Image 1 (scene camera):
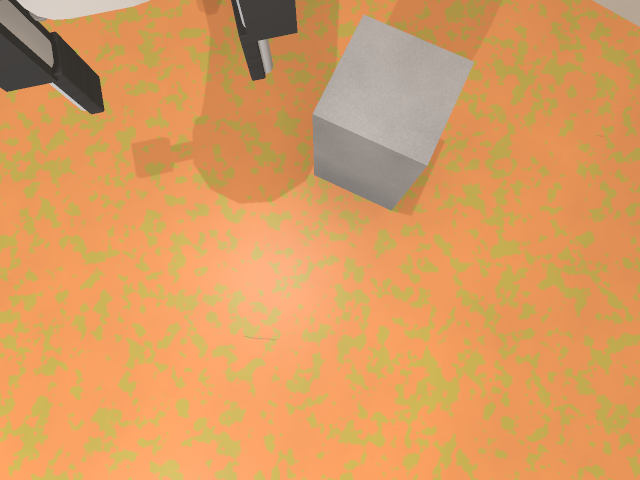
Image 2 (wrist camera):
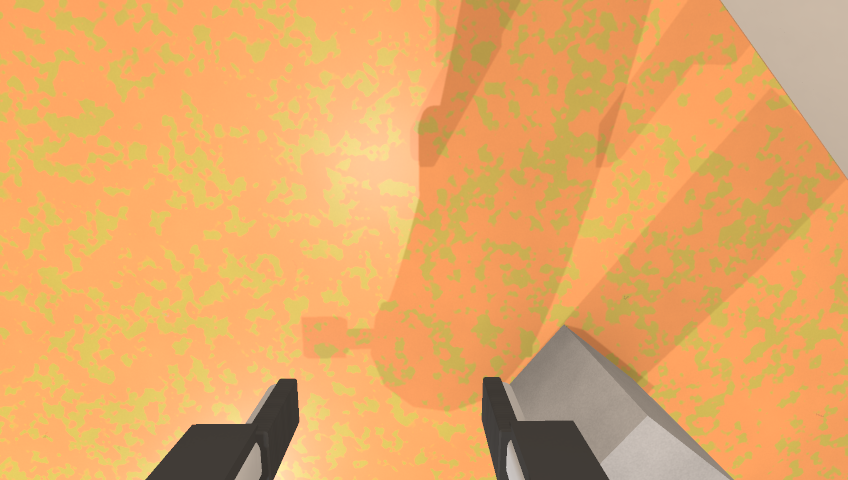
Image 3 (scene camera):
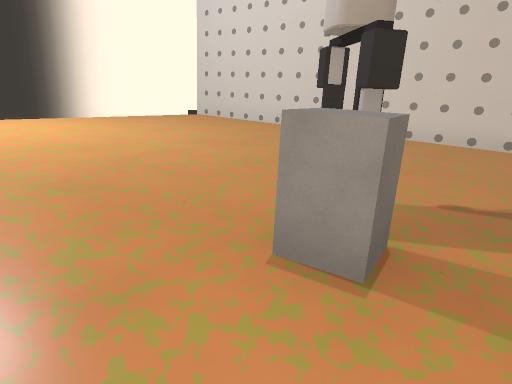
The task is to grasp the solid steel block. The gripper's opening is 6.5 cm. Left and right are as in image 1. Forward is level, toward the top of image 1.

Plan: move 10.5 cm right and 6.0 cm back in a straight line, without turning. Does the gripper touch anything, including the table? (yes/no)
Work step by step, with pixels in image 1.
Path of the gripper's tip: (175, 78) to (418, 210)
Height above the table: 6.2 cm to 6.2 cm
After 2.2 cm, a finger hits the solid steel block at (331, 78).
Answer: yes
